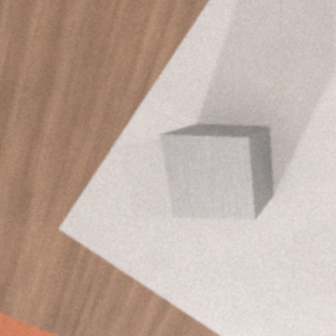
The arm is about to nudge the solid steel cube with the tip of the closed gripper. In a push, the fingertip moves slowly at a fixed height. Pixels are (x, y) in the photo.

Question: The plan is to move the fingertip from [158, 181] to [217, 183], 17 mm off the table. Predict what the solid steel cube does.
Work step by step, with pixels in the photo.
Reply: In the photo, it goes mostly right.
The center of mass is at [224, 169]. Projected to the push's height, it's at [228, 166].
The push's line passes below the center of mass.
Pushing right, below the center of mass, turns it counterclockwise.
Answer: It slides, and turns counterclockwise by about 15° (seen from above).
